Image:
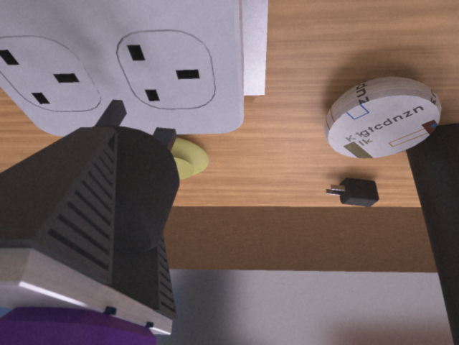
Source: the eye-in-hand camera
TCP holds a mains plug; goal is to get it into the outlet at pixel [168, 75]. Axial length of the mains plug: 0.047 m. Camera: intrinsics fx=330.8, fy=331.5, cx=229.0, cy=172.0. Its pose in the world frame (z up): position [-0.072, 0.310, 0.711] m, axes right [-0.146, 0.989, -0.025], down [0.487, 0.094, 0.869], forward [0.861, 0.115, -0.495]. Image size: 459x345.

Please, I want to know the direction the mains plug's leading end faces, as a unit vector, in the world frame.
[0.17, 0.18, -0.97]
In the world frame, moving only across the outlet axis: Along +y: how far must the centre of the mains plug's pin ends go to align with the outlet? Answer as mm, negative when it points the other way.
+6.3
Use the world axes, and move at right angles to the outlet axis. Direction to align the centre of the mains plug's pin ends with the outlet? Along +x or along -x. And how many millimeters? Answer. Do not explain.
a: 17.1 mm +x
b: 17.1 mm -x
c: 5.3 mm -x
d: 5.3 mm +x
b
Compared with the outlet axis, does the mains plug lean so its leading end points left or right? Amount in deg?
12° right
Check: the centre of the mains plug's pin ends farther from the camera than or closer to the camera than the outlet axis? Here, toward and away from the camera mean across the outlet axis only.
Farther
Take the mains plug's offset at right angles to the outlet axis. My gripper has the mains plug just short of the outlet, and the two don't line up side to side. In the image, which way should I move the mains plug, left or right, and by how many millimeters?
Right, 3.8 mm
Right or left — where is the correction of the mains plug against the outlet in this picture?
Right
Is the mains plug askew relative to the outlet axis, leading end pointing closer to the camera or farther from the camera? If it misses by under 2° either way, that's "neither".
Farther
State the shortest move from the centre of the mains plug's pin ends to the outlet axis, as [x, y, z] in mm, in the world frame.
[-17.1, 6.3, 0.0]
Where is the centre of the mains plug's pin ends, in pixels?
(149, 129)
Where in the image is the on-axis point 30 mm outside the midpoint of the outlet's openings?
(158, 138)
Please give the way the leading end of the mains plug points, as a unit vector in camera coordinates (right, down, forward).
[0.18, -0.74, 0.65]
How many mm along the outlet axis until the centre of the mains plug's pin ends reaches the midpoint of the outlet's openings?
14.4 mm
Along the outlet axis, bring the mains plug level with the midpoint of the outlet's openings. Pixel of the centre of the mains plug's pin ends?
(154, 102)
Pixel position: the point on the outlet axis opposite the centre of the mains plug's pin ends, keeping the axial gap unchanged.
(164, 103)
